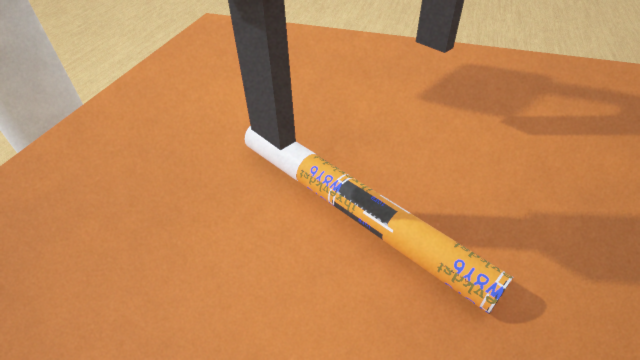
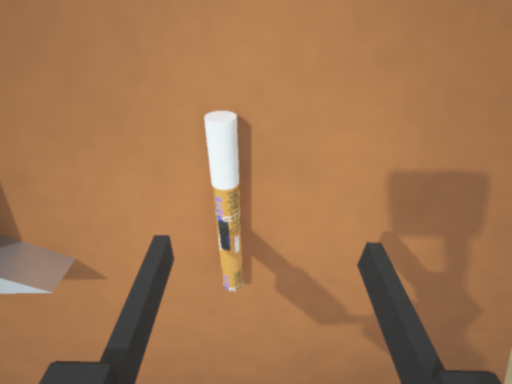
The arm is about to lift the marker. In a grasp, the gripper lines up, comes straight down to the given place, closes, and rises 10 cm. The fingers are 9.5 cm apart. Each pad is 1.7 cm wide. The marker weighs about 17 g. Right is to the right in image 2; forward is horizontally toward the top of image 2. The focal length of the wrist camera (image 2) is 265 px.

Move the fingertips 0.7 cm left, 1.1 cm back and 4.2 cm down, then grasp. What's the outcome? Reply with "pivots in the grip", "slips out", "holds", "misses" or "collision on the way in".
holds
